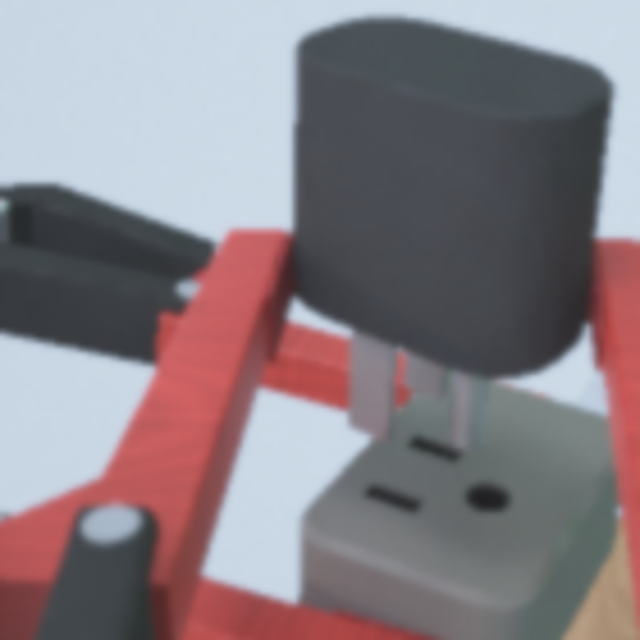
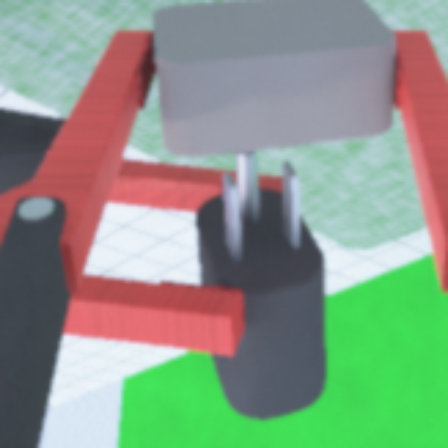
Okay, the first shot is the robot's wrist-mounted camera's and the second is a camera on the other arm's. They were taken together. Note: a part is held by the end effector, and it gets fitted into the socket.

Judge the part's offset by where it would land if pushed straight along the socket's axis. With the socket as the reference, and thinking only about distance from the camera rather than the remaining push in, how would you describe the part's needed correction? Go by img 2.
Further from the camera
